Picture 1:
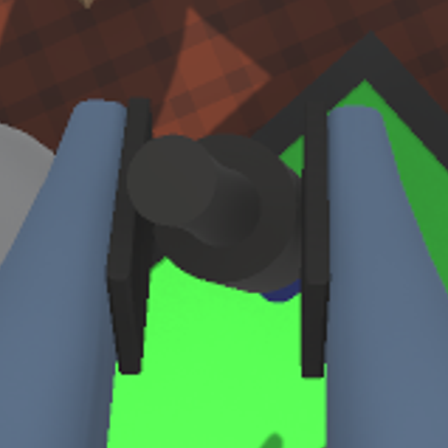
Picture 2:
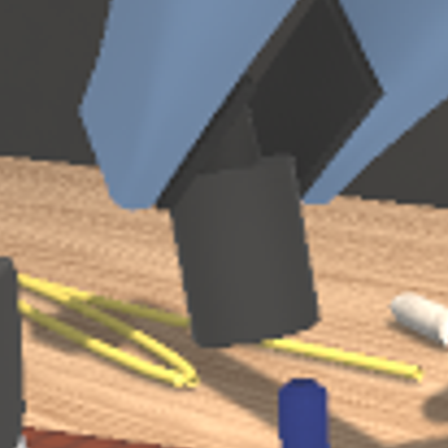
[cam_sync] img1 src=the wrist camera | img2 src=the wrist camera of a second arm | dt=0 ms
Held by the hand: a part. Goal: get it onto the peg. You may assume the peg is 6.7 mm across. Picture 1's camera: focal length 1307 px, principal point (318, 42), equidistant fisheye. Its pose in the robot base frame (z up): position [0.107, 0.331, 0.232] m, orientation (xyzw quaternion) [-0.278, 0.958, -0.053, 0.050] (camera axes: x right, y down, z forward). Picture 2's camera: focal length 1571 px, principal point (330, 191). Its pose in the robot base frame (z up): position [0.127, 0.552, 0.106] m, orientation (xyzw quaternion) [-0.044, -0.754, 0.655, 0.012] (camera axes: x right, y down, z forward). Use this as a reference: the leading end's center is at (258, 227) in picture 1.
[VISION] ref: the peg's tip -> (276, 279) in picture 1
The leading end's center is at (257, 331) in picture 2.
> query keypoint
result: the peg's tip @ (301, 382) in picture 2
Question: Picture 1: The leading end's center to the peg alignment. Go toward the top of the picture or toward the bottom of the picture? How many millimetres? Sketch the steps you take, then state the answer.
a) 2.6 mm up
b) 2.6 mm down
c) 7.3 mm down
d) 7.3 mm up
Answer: Leading end at (258, 227), peg at (276, 279)
Gap along the axis ≈ 6.0 mm
Pushed straight on, it lands at (263, 227)
Its miss has a component of 52.4 px toward the top of the picture
Scale that way ≈ 7.2 px/mm
Offset = 52.4 / 7.2 = 7.3 mm
So: c

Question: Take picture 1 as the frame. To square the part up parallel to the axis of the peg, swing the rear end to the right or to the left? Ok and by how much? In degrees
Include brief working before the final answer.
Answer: Leading end at (258, 227)
30 mm back along its center line: (208, 200)
If it were straight, that would be at (228, 230)
The difference has a component of 20.8 px to the left
At about 8.89 px/mm, that's 20.8 / 8.89 = 2.3 mm
Its rear end leans asin(2.3 / 30) = 4° that way, so its leading end points to the right
So: right, 4°

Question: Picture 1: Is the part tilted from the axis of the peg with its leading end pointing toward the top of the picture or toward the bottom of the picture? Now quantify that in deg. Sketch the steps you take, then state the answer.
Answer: Leading end at (258, 227)
30 mm back along its center line: (208, 200)
If it were straight, that would be at (228, 230)
The difference has a component of 30.2 px toward the top of the picture
At about 8.96 px/mm, that's 30.2 / 8.96 = 3.4 mm
Its rear end leans asin(3.4 / 30) = 7° that way, so its leading end points toward the bottom of the picture
So: down, 7°

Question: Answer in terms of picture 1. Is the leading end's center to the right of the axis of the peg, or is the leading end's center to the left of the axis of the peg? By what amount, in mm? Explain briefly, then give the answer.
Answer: Leading end at (258, 227), peg at (276, 279)
Gap along the axis ≈ 6.0 mm
Pushed straight on, it lands at (263, 227)
Its miss has a component of 13.2 px to the left
Scale that way ≈ 7.2 px/mm
Offset = 13.2 / 7.2 = 1.8 mm
So: left, 1.8 mm
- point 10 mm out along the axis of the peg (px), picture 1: (269, 283)
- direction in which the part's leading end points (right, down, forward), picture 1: [0.14, 0.24, 0.96]
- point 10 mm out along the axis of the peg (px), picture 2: (298, 308)
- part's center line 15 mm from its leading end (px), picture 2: (238, 223)
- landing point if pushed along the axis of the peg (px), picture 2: (259, 374)

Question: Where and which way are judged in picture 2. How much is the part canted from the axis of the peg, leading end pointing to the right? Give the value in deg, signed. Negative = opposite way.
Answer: 7

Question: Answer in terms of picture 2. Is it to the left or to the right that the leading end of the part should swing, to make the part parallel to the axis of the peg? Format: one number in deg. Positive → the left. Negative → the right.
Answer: 7
